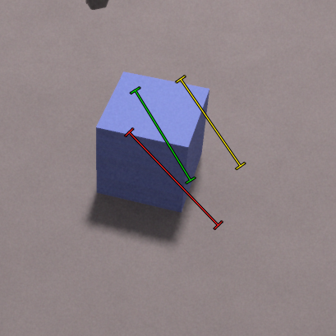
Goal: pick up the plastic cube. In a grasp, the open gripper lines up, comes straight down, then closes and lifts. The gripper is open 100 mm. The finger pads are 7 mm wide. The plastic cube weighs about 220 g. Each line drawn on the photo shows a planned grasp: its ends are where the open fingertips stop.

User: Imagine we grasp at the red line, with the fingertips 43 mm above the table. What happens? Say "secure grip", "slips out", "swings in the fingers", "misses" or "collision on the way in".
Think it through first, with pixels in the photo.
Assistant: Open fingertips: [129, 132] and [218, 225]
Way in: a finger hits the plastic cube at [125, 113].
Answer: collision on the way in
